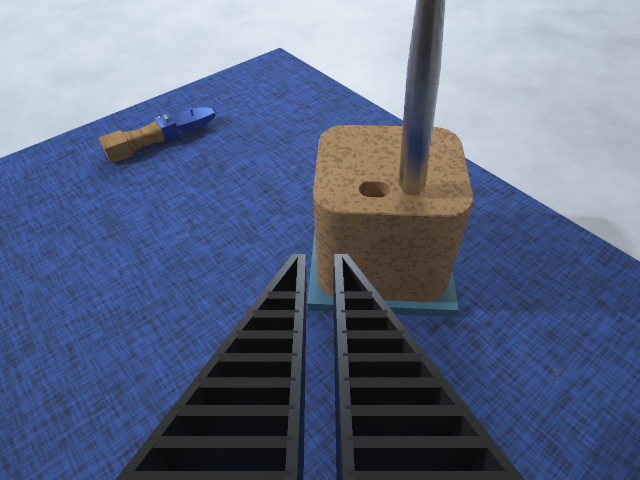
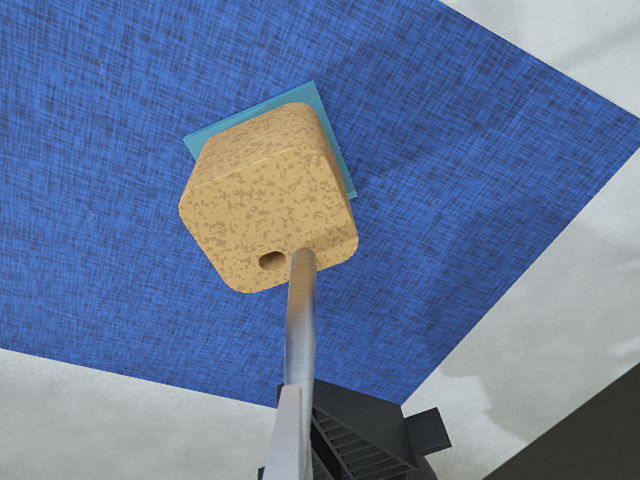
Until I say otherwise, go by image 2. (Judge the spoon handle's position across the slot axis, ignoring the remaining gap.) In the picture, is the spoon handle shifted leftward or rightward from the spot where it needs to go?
It's shifted rightward.
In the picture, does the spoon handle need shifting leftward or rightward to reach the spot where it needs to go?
It needs shifting leftward.
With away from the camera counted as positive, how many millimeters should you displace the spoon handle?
5.0 mm
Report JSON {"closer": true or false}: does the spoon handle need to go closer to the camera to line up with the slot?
{"closer": false}
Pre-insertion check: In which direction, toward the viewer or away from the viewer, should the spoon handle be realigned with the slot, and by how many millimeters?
Away from the viewer, 5.0 mm
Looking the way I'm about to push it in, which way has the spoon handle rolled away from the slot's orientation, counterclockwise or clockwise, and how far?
Clockwise, 12°.
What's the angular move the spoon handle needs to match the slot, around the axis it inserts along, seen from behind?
12 degrees counterclockwise
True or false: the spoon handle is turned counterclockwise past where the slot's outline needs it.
False
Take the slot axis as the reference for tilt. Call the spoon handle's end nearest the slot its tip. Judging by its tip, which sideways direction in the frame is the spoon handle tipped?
Right
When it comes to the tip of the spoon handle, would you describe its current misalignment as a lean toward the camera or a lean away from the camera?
Away
